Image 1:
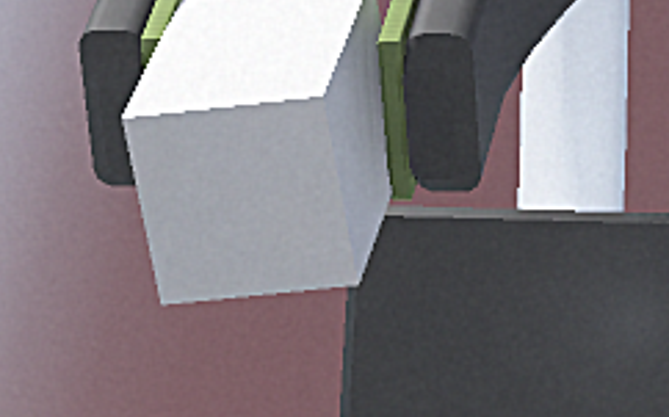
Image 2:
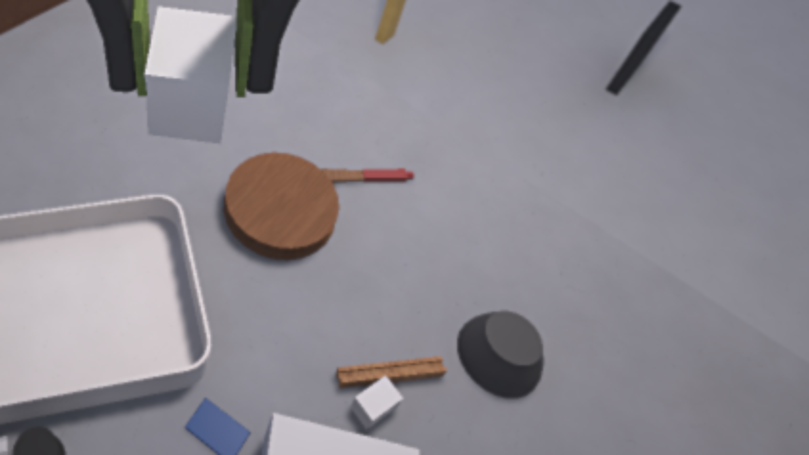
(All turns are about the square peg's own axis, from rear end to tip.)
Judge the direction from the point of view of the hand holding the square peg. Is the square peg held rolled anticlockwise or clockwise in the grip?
clockwise

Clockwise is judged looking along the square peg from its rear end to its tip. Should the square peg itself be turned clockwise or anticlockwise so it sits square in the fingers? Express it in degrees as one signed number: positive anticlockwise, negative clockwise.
7.0

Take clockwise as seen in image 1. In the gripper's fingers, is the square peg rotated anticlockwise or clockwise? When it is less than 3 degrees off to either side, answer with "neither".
anticlockwise

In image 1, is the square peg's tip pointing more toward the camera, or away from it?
toward

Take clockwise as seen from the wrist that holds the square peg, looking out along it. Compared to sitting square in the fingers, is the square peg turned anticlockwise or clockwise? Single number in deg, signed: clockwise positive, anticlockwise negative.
7.0
